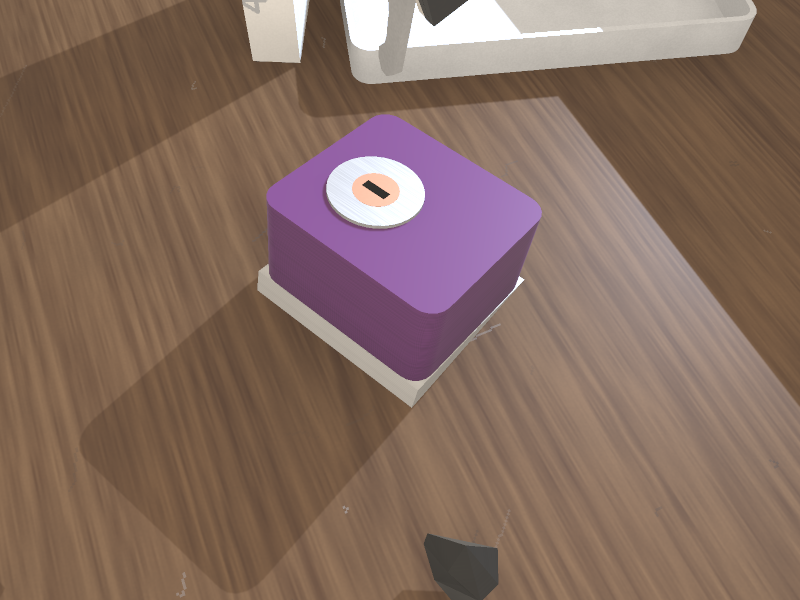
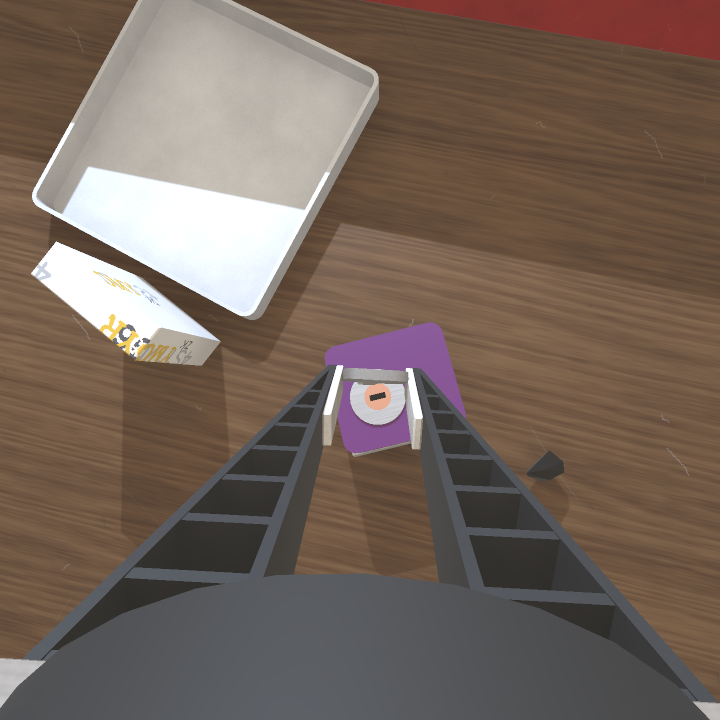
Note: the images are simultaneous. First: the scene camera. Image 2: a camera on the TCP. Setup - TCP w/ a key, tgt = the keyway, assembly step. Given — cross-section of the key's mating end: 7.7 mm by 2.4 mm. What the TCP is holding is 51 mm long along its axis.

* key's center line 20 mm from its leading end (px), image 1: (399,7)
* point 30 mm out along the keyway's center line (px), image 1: (386,103)
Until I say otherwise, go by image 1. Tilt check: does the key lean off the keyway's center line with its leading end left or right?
left
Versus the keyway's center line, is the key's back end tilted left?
no
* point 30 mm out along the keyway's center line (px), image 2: (374,389)
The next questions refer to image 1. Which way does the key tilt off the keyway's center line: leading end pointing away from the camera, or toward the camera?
away
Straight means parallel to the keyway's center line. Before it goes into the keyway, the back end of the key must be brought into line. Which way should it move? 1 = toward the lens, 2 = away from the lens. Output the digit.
2
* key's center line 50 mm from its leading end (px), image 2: (377,374)
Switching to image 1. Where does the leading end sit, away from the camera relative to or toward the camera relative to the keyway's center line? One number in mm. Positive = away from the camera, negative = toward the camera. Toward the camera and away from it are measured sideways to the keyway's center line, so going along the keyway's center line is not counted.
+4.4
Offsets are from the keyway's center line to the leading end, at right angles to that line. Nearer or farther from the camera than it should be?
farther
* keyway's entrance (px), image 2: (377,396)
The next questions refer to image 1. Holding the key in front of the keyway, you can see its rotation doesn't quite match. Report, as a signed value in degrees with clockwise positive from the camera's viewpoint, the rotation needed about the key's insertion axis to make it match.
-16 degrees
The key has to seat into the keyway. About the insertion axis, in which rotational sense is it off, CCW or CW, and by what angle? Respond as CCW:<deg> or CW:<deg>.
CW:16
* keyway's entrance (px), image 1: (375,189)
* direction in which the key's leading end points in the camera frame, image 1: [-0.14, 0.45, 0.88]
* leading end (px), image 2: (364,381)
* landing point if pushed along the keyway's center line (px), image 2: (370,391)
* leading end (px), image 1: (388,71)
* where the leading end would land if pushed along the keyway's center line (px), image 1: (375,179)
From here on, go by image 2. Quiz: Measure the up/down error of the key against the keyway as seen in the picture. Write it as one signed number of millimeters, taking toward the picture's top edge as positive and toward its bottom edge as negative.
+2.4 mm
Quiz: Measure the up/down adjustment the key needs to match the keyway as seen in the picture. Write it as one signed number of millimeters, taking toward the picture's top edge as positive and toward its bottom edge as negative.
-2.4 mm
